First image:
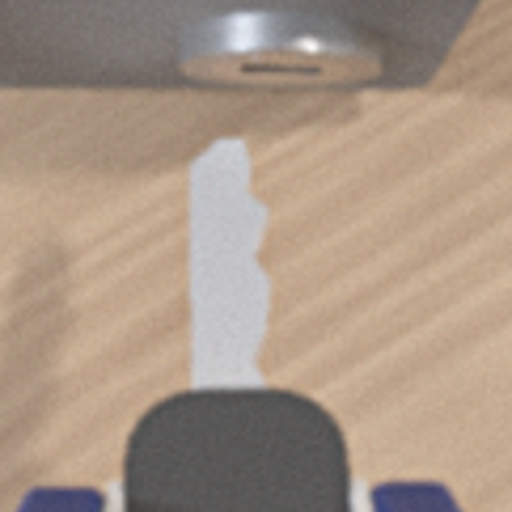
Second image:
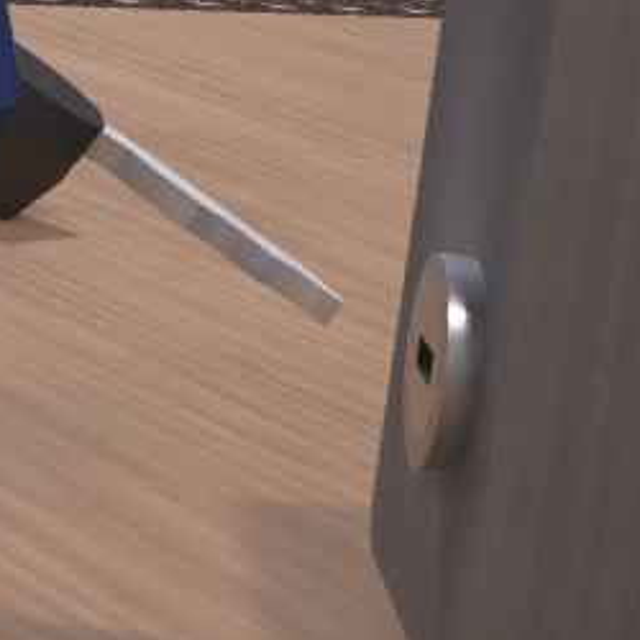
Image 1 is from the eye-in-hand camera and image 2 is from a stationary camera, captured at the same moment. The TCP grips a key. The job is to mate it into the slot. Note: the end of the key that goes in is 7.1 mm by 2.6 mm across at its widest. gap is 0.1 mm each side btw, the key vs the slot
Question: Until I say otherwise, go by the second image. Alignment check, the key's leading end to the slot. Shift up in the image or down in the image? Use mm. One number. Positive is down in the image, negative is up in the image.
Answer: +3.4
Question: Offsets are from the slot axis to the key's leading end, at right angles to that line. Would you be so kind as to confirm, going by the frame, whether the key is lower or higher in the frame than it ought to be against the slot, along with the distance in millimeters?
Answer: Higher, 3.4 mm
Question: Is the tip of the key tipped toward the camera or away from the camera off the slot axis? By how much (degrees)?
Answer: away, 9°
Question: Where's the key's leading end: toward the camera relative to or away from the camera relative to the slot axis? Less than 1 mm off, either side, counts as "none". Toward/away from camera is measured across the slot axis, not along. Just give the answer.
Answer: away
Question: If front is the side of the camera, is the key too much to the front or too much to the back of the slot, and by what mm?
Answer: Too much to the back, 3.8 mm.
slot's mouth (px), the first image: (280, 69)
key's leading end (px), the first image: (230, 148)
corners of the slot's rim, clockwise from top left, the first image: (240, 65), (321, 66), (319, 72), (240, 71)
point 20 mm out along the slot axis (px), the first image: (278, 283)
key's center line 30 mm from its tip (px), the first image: (235, 436)
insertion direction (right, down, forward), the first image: [0.01, -0.99, -0.10]
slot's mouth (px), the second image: (425, 360)
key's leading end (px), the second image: (332, 311)
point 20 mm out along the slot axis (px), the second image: (194, 338)
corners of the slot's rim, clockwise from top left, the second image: (420, 332), (434, 355), (429, 388), (416, 364)
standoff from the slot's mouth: 7.9 mm
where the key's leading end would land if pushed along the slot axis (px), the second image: (420, 320)
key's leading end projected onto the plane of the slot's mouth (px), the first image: (231, 63)
